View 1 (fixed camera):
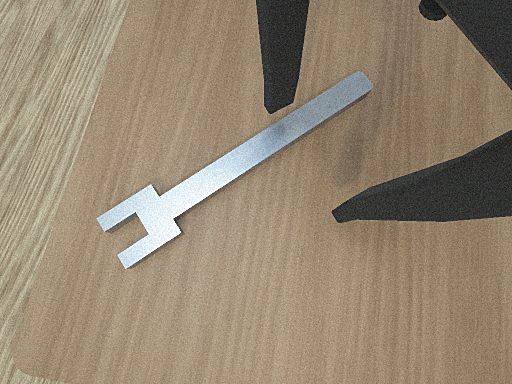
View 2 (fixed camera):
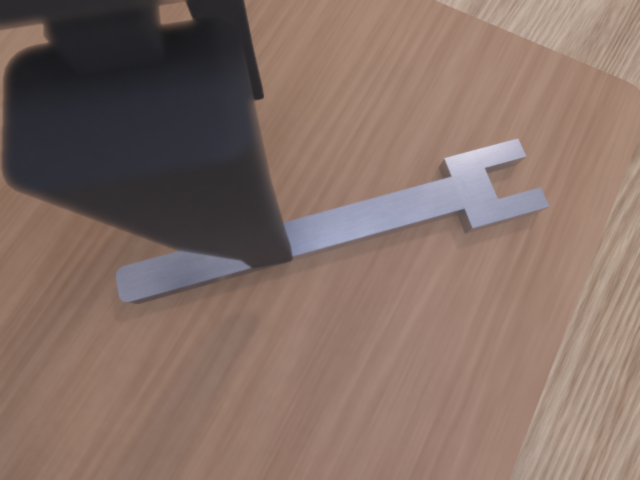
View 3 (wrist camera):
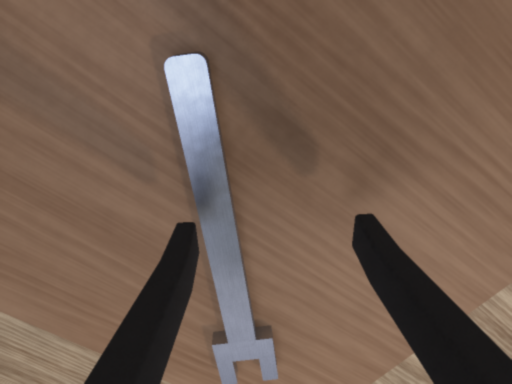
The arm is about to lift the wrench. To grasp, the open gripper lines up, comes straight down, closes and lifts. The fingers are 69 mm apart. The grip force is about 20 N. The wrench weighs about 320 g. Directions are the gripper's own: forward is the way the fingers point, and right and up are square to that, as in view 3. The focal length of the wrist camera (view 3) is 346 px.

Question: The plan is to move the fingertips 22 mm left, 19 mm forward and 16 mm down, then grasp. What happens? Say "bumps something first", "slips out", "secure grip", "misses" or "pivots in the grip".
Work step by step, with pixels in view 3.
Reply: Open fingertips: (161, 244) and (296, 238)
Their height above the table: 13 mm
Way in: clear.
Between the pads: nothing. They close 3 mm short of it.
Answer: misses
